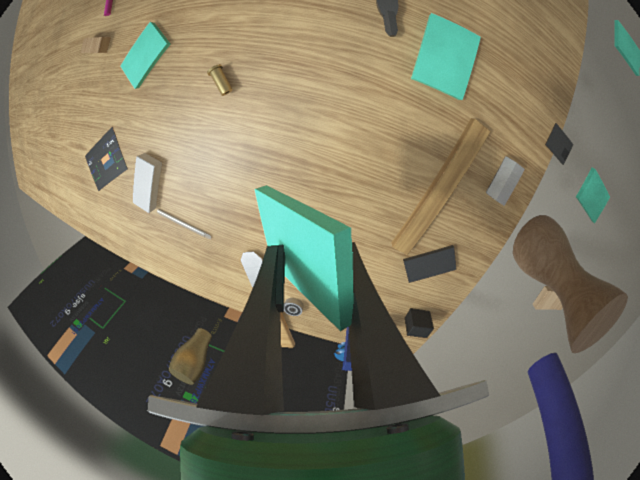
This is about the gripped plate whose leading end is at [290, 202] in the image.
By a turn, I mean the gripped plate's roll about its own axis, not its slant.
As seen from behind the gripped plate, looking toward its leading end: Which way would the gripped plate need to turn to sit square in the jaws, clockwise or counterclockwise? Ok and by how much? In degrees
counterclockwise, 32.0°
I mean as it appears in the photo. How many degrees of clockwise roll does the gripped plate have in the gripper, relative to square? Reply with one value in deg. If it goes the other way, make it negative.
-32.0
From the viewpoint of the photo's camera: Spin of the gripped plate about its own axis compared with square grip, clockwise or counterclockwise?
counterclockwise
